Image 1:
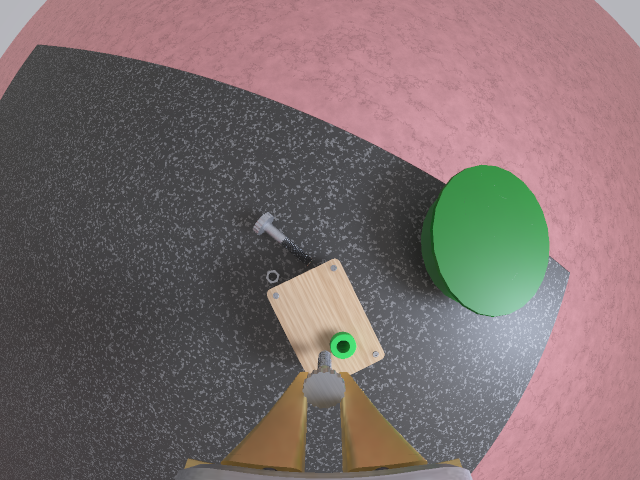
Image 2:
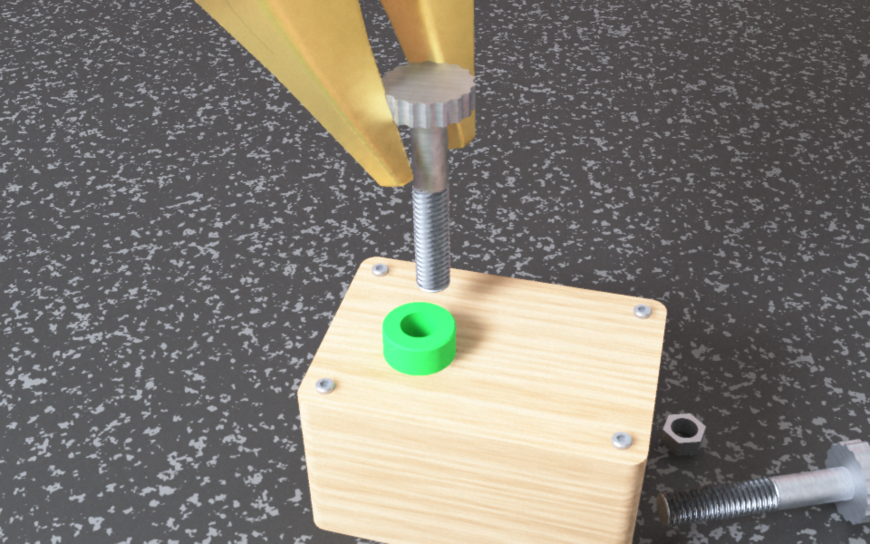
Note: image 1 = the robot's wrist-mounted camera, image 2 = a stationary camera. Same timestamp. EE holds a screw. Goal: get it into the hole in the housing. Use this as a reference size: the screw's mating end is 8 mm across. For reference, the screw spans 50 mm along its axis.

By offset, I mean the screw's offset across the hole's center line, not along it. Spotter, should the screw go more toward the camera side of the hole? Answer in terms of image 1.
Yes
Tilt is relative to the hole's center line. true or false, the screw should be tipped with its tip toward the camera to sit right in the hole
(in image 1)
false
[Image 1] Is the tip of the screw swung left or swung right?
It's swung right.
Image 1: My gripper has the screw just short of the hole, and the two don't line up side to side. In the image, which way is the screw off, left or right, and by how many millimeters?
Left, 12.4 mm
